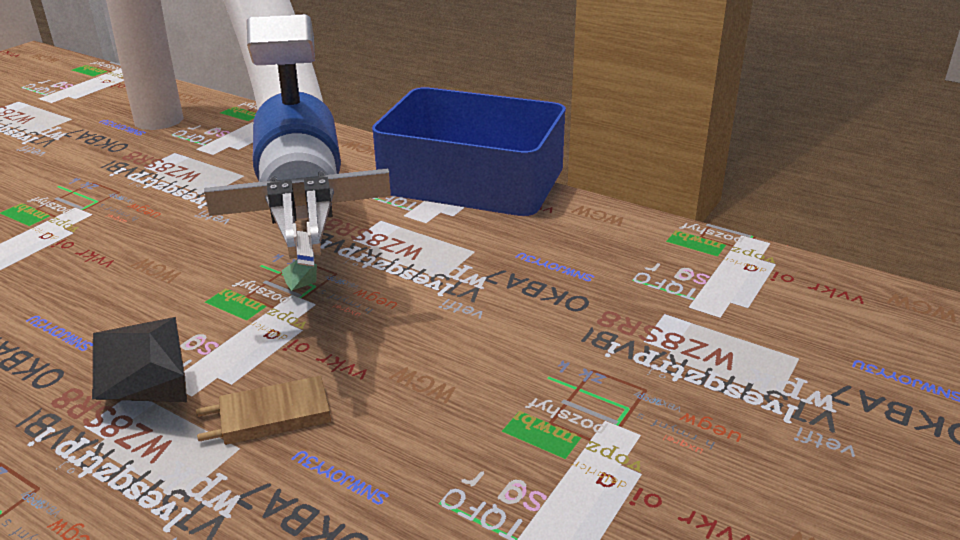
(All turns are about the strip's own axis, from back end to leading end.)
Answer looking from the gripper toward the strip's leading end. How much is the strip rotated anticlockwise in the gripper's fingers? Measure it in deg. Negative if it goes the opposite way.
18

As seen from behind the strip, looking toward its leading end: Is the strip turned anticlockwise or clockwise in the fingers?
anticlockwise

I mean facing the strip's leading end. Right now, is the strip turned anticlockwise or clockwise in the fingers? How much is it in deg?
18° clockwise

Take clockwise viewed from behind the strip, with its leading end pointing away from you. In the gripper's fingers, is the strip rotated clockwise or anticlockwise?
anticlockwise
